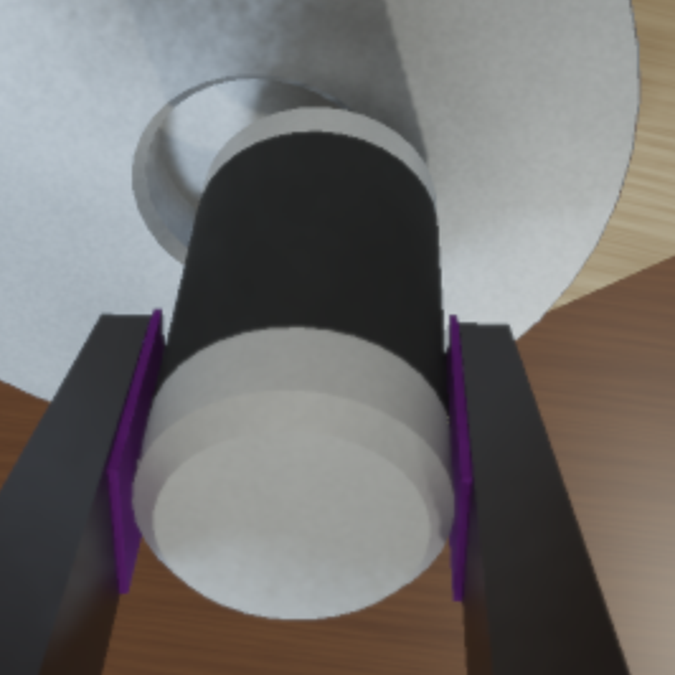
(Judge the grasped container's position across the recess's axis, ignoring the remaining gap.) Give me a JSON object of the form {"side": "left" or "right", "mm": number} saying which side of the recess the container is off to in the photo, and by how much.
{"side": "right", "mm": 6.4}

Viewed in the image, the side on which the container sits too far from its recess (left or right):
Right

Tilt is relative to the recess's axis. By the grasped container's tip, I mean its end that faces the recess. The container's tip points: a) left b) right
a

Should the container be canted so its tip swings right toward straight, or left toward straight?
Right
